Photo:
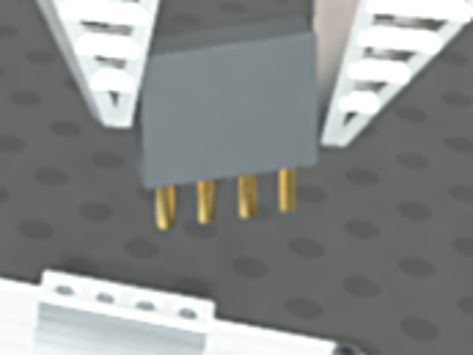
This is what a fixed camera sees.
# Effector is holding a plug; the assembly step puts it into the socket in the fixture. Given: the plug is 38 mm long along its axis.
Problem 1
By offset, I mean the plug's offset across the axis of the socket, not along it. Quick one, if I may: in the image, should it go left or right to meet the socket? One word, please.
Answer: left

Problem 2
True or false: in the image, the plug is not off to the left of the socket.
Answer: True

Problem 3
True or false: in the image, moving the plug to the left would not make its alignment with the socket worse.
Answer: True

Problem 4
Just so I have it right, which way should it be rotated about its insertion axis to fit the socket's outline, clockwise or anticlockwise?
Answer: Clockwise

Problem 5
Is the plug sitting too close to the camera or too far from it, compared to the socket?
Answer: Too far

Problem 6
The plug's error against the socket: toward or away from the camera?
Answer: Away

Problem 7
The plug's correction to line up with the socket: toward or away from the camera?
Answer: Toward

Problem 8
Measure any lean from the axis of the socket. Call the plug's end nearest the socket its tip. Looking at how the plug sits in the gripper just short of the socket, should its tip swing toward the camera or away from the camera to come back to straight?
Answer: Its tip should swing 2° away from the camera.

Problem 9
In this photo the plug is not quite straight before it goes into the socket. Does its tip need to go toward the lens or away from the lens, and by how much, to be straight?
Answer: Away from the lens, 2°

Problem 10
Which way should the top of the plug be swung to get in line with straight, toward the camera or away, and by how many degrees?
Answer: Toward the camera, 2°

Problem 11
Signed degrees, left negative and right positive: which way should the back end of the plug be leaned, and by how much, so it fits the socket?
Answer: +11°

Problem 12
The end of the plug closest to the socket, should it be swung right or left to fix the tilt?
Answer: It should be swung left.
